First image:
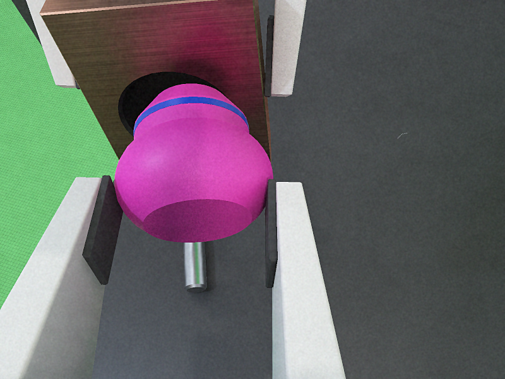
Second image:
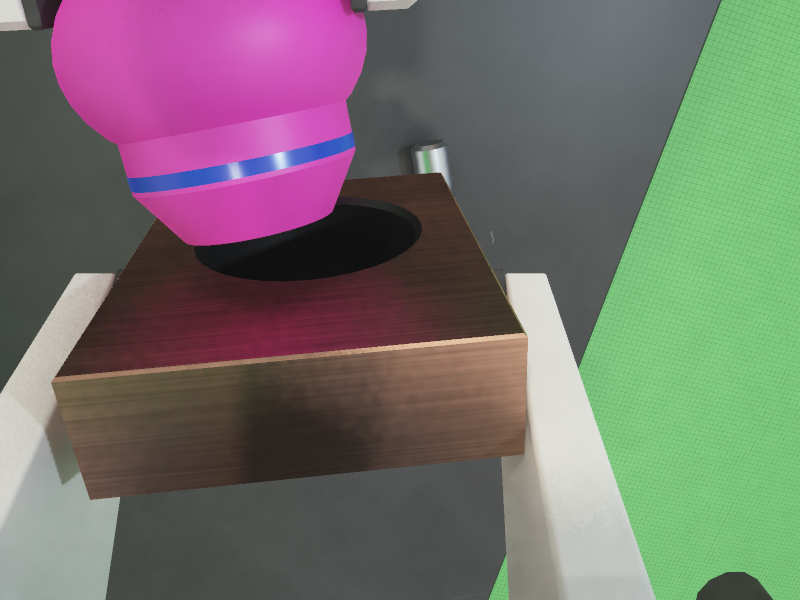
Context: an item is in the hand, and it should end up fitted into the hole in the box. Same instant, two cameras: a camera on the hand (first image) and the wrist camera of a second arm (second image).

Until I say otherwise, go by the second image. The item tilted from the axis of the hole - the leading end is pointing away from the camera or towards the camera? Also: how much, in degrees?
towards, 10°

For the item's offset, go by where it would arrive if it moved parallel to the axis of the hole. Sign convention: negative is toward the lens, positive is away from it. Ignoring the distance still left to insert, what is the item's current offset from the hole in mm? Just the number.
-7

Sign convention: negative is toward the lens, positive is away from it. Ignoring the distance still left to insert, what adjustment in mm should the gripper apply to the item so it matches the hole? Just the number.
7

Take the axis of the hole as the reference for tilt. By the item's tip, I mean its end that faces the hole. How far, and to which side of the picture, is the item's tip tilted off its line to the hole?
5° to the right

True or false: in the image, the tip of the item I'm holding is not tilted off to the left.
True
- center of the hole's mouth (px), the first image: (177, 118)
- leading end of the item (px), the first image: (190, 108)
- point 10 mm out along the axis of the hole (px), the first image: (173, 144)
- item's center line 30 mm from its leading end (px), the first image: (197, 211)
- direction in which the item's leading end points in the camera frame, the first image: [-0.12, -0.89, 0.45]
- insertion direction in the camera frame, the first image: [0.01, -0.81, 0.58]
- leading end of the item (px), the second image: (259, 224)
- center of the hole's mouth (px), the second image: (309, 233)
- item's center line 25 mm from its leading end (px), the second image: (211, 29)
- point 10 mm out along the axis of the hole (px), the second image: (301, 167)
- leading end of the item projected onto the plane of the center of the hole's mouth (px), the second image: (265, 257)
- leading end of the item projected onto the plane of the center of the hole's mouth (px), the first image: (192, 96)
